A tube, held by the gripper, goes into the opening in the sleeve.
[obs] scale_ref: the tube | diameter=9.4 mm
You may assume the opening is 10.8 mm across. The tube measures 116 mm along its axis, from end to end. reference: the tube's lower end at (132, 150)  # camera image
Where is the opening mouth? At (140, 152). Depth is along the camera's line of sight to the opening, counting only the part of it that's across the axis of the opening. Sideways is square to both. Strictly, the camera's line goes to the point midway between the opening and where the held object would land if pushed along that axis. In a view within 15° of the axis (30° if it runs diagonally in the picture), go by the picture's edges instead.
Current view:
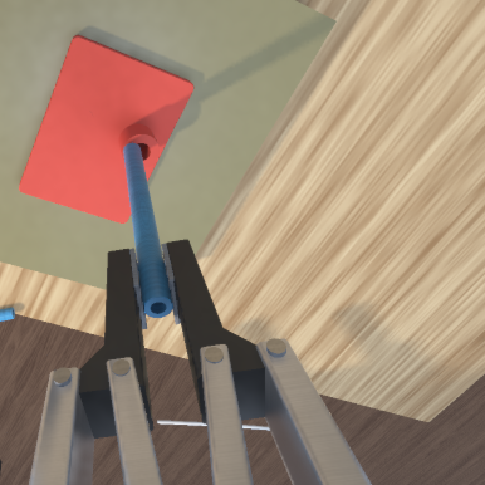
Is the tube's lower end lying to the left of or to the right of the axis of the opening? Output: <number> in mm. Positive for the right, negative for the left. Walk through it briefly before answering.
Tip at (132, 150), opening at (140, 152)
Gap along the axis ≈ 2.0 mm
Pushed straight in, it lands at (131, 149)
Its miss has a component of 7.8 px to the left
Scale that way ≈ 1.84 px/mm
Offset = 7.8 / 1.84 = 4.2 mm
Answer: -4.2
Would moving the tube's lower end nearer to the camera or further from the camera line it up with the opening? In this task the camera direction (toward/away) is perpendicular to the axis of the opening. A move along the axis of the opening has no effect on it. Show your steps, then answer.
Tip at (132, 150), opening at (140, 152)
Gap along the axis ≈ 2.0 mm
Pushed straight in, it lands at (131, 149)
Its miss has a component of 5.9 px nearer to the camera
Scale that way ≈ 1.67 px/mm
Offset = 5.9 / 1.67 = 3.5 mm
Answer: further
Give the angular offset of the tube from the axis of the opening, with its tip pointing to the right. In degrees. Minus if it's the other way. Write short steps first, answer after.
Tip at (132, 150)
50 mm back along its center line: (140, 198)
If it were straight, that would be at (147, 195)
The difference has a component of 8.2 px to the left
At about 2.27 px/mm, that's 8.2 / 2.27 = 3.6 mm
Its rear end leans asin(3.6 / 50) = 4° that way, so its tip points to the right
Answer: 4
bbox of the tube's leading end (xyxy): [123, 142, 140, 158]
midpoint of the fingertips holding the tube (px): (151, 267)
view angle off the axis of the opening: 25°
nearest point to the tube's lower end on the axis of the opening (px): (141, 153)
